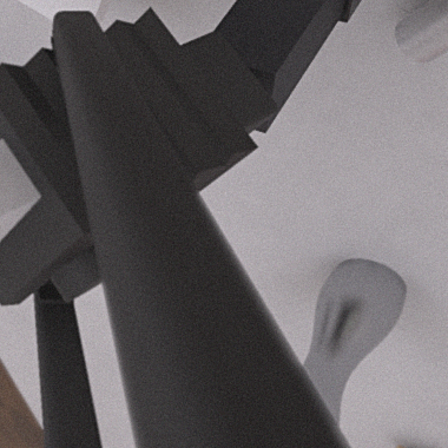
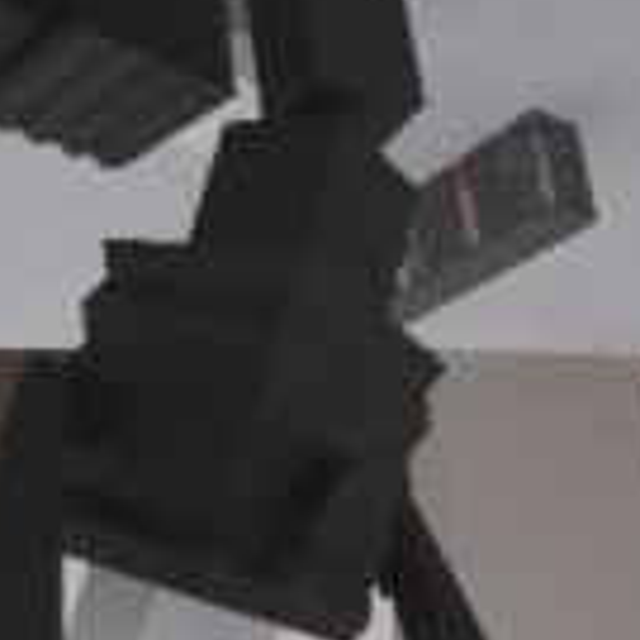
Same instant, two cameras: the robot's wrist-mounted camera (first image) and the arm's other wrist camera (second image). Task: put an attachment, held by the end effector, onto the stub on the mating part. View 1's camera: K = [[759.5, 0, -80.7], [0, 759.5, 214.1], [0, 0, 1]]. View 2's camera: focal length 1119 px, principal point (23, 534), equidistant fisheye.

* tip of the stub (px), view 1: (231, 94)
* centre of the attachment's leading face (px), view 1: (217, 96)
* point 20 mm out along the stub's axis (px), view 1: (191, 150)
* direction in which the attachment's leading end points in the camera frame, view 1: [0.82, -0.38, 0.44]
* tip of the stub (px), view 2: (343, 124)
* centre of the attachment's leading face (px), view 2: (323, 155)
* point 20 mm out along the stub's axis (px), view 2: (359, 245)
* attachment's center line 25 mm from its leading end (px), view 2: (277, 315)
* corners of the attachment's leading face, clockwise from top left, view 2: (219, 120), (348, 115), (424, 193), (302, 189)
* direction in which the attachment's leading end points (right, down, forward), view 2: [0.31, -0.95, 0.00]
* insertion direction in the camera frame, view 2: [0.00, -0.98, 0.20]
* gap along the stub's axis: 6 mm
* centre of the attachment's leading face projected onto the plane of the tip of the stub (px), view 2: (318, 123)
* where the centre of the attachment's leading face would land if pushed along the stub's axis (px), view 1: (227, 81)

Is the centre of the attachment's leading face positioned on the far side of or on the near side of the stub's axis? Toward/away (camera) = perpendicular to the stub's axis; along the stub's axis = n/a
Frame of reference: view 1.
near side

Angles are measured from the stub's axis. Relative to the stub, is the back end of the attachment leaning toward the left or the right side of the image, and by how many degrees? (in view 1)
Toward the left side, 20 degrees

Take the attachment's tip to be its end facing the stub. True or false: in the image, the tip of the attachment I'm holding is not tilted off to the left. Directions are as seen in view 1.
True

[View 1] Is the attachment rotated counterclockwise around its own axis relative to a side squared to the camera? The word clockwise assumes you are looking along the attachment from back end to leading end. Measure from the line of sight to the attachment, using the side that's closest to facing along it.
yes

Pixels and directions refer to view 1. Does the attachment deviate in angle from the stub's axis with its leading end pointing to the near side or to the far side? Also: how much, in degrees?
far side, 9°

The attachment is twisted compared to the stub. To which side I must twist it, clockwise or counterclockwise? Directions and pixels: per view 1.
Counterclockwise

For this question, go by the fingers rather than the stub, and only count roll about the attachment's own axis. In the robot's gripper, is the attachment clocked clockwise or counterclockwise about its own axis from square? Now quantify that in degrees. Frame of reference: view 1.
clockwise, 30°

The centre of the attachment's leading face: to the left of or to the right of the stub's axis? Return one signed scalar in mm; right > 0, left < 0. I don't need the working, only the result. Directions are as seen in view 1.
-2

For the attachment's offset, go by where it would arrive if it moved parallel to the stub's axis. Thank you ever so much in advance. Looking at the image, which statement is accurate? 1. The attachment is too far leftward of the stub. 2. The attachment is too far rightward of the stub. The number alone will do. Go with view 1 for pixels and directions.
1

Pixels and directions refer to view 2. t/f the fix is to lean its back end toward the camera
true

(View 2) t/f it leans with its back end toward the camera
false
